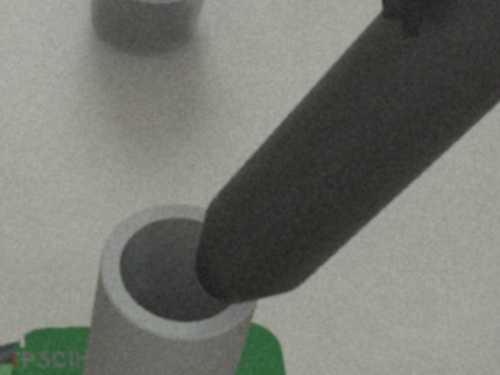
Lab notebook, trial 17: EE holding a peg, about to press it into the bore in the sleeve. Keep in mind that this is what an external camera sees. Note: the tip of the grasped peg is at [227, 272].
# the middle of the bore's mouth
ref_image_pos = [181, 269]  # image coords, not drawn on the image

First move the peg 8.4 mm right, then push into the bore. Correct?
No. That move goes the wrong way. Swing the peg's rear end 17.8 deg left, pivoting on its tip. Shift the peg 8.4 mm left. Then push it straight in.
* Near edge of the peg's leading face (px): [220, 301]
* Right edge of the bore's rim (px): [242, 283]
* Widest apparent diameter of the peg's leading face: 71 px
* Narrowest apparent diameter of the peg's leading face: 56 px
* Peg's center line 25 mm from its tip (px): [290, 208]
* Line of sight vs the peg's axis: 38.4 deg
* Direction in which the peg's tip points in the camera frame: [-0.33, 0.38, 0.87]
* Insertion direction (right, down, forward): [-0.03, 0.48, 0.88]
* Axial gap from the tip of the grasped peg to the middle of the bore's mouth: 2.2 mm
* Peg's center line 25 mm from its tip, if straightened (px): [248, 193]
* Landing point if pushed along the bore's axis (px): [225, 278]
